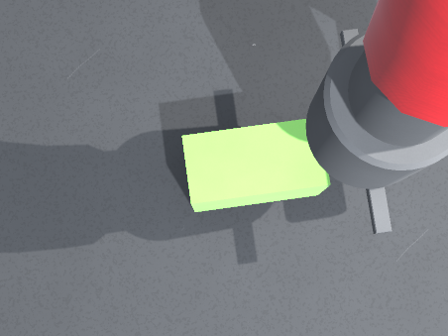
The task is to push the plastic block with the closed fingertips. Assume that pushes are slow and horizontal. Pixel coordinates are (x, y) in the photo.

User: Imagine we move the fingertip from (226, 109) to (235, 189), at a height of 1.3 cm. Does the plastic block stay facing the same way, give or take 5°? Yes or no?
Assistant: No

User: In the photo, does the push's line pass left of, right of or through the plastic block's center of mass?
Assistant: Left of it

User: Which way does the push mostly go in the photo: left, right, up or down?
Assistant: down
